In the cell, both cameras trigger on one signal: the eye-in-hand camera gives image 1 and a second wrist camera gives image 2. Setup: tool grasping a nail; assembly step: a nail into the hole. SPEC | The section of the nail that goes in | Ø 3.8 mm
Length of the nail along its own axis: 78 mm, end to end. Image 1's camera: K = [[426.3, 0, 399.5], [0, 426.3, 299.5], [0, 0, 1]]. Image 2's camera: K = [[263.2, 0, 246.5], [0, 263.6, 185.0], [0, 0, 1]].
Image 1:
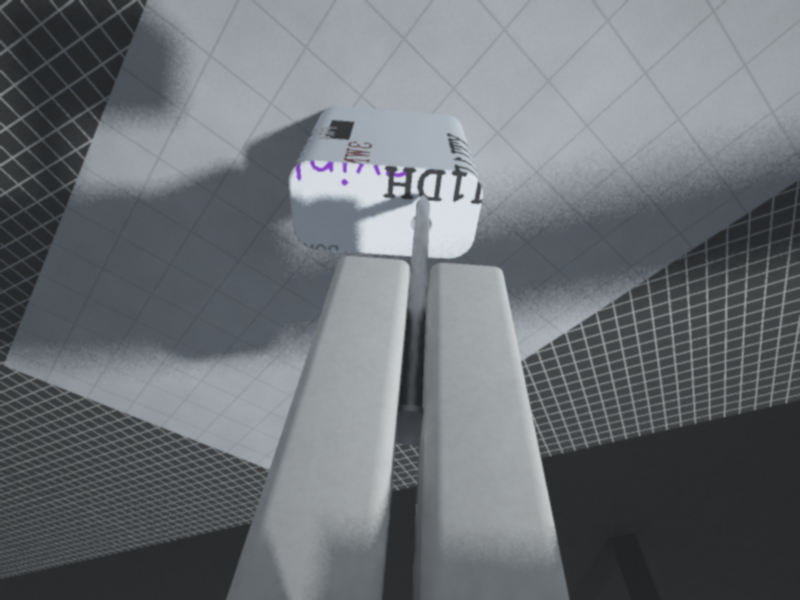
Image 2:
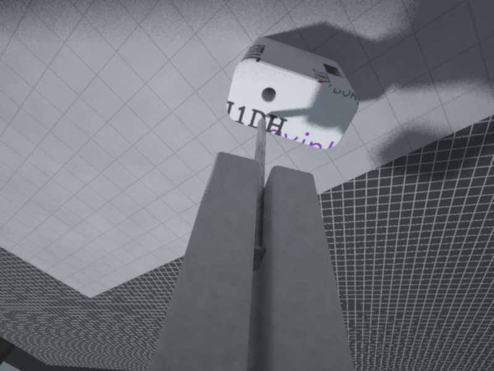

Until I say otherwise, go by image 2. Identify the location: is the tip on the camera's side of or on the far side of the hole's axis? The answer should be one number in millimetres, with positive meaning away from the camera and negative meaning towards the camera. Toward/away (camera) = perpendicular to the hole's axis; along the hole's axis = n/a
10.1
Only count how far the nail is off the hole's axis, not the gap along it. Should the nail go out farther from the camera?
No
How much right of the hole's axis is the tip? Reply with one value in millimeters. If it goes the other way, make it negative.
-1.0
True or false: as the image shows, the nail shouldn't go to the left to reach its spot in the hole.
True
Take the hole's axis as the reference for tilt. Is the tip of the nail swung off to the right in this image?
No.
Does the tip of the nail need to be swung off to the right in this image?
Yes.
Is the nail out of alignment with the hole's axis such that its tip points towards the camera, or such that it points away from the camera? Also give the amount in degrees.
1° towards
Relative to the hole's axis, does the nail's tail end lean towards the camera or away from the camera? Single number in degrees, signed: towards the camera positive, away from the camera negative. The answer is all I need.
-1
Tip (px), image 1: (423, 195)
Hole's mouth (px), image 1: (420, 224)
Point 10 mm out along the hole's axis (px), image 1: (421, 242)
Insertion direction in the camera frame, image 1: [0.01, -0.63, 0.77]
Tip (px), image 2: (262, 117)
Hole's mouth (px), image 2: (269, 95)
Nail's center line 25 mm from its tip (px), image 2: (260, 144)
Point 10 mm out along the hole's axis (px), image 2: (267, 103)
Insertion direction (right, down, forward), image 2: [0.13, -0.61, 0.79]
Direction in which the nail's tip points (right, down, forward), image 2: [0.07, -0.62, 0.78]
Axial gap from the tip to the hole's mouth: 1.4 mm
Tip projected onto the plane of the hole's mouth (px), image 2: (262, 116)
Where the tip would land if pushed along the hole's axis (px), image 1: (423, 193)
